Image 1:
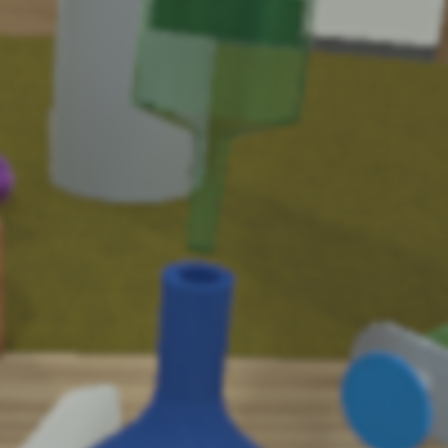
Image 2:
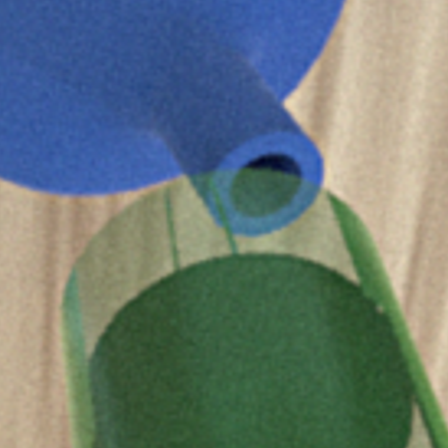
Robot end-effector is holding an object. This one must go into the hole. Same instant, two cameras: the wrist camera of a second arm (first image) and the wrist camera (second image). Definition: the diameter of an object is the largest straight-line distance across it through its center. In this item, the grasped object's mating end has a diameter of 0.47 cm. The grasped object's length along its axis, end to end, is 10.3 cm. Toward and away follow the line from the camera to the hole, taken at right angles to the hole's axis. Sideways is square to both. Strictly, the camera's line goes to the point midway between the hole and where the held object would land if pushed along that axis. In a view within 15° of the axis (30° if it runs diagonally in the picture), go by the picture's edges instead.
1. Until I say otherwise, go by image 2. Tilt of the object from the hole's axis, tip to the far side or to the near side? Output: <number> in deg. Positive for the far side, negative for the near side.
9

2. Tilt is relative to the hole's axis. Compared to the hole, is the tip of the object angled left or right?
Right.
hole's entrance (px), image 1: [198, 275]
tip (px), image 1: [199, 249]
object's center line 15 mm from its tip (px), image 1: [213, 131]
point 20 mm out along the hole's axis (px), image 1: [212, 115]
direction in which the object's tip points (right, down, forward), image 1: [-0.12, 0.97, 0.22]
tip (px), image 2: [190, 196]
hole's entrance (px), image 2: [265, 185]
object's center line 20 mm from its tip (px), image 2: [222, 330]
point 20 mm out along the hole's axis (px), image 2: [365, 324]
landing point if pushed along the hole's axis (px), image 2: [186, 190]
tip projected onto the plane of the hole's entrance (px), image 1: [199, 257]
